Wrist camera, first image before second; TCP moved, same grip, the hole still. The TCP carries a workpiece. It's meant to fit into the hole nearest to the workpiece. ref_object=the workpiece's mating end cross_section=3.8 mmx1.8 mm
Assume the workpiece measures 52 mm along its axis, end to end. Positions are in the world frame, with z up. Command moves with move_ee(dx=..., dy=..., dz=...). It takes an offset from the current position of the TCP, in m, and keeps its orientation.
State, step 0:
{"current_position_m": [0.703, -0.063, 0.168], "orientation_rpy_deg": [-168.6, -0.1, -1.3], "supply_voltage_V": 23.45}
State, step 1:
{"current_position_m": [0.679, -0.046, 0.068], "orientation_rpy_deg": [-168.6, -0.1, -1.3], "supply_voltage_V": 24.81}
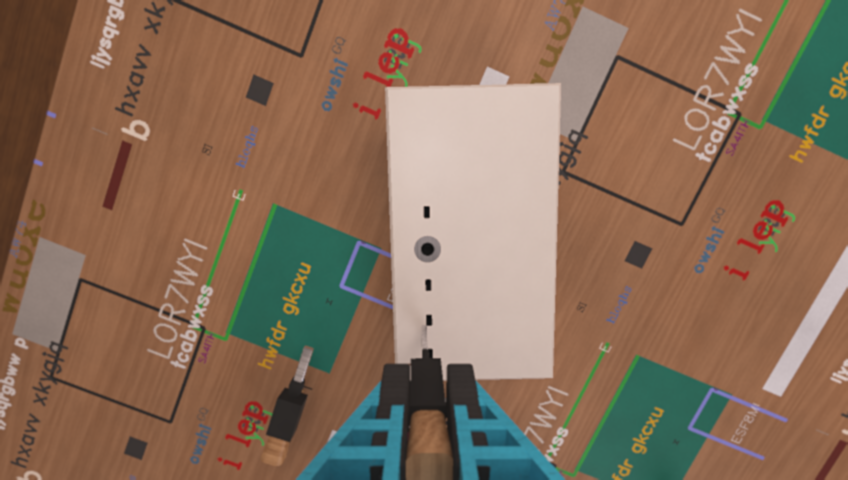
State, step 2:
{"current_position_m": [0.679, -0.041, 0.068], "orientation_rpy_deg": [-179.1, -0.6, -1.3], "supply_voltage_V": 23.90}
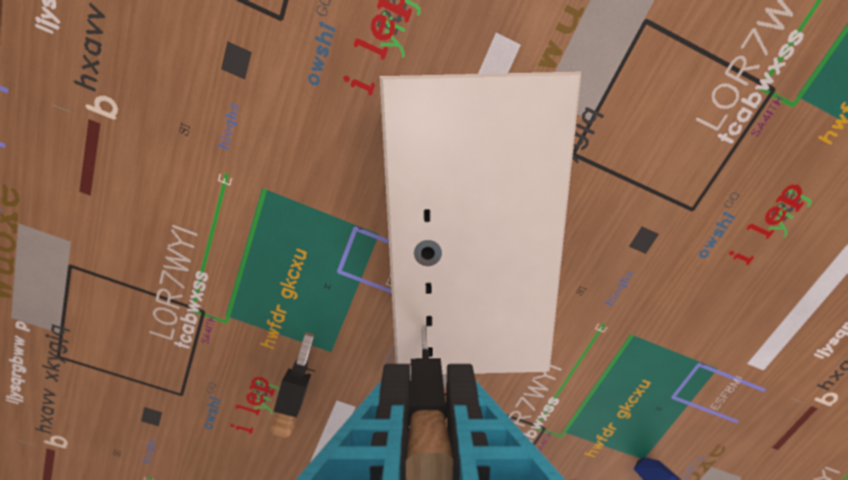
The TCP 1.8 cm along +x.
move_ee(dx=0.018, dy=0.000, dz=0.000)

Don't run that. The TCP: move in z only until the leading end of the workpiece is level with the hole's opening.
move_ee(dx=0.000, dy=0.000, dz=0.000)

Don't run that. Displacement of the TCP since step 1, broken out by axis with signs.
[0.000, 0.005, 0.000]
